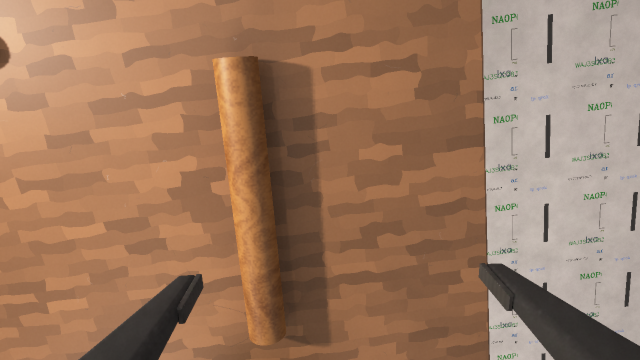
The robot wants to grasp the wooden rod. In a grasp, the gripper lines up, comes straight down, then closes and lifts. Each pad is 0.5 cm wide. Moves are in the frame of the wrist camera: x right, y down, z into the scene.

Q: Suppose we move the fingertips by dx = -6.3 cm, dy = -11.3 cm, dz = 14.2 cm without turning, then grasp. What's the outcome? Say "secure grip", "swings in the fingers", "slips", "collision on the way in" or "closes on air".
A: secure grip
